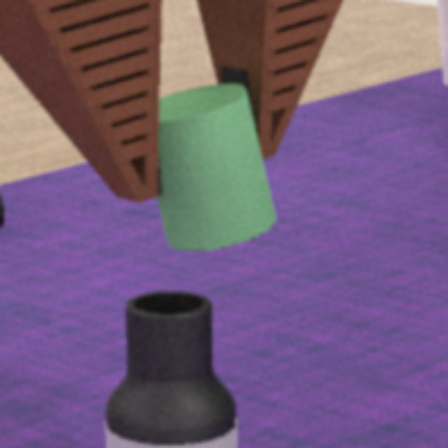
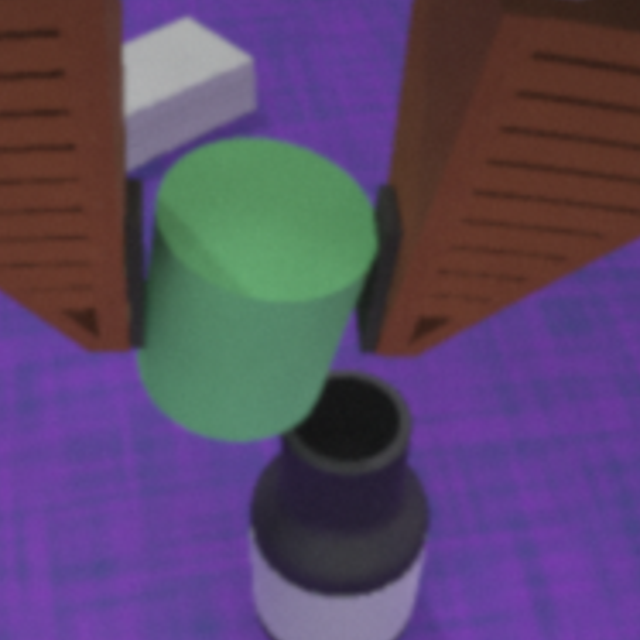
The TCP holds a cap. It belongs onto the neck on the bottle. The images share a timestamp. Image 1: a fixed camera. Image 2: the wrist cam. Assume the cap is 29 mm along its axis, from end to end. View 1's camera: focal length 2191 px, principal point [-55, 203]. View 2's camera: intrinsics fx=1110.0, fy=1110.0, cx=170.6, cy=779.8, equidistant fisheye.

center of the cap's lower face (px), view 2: [230, 363]
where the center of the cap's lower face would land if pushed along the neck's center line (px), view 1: [222, 288]
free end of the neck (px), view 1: [168, 303]

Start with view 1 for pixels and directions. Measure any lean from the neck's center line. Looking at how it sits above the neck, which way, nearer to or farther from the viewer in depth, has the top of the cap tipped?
Toward the viewer

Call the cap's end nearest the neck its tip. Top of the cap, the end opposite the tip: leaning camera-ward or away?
Camera-ward
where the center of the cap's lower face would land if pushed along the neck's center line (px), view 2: [235, 423]
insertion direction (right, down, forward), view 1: [0.05, 0.96, 0.26]
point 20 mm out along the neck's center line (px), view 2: [352, 322]
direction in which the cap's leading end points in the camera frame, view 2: [-0.09, 0.22, 0.97]

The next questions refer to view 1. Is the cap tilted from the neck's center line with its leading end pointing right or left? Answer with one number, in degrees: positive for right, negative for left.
12

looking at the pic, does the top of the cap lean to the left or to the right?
left
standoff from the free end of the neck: 13.1 mm
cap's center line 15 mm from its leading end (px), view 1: [206, 166]
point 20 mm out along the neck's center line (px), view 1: [166, 213]
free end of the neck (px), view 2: [346, 417]
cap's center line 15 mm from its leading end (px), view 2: [248, 294]

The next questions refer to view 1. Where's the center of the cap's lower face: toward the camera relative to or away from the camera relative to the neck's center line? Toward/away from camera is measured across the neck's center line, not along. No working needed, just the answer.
away

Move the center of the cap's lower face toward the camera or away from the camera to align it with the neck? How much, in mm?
10.0 mm toward
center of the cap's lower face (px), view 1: [221, 230]
